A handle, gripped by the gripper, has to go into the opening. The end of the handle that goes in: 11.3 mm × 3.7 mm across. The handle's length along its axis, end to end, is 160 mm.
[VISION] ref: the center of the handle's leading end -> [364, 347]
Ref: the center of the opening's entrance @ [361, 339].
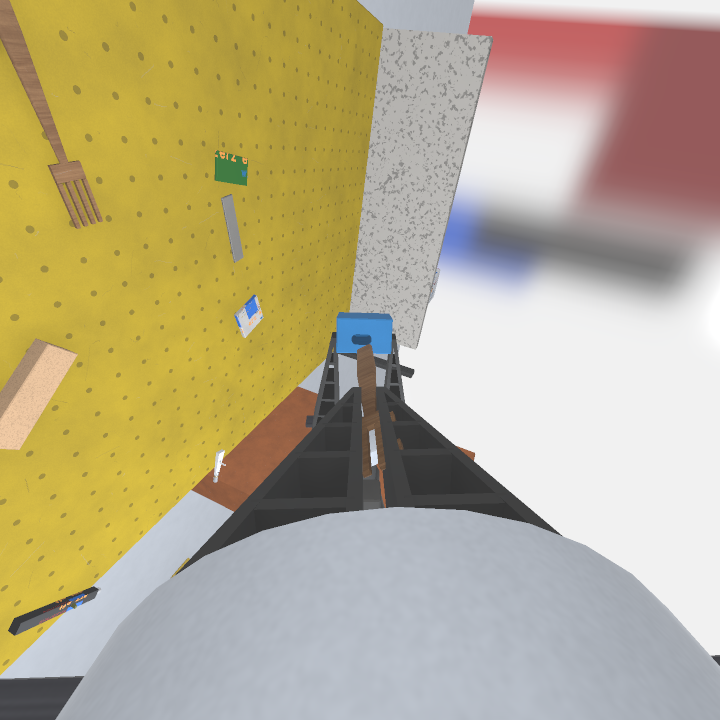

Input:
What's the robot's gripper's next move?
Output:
Twist the handle 27° clockwise, as seen from its back end. Move the handle 1.8 mm left. Then slide it straight in.
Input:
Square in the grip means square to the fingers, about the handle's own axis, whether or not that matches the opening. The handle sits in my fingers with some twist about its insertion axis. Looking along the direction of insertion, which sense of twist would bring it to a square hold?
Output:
Clockwise
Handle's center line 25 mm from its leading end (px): [365, 356]
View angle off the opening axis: 12°
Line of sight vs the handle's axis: 13°
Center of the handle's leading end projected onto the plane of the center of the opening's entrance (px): [363, 339]
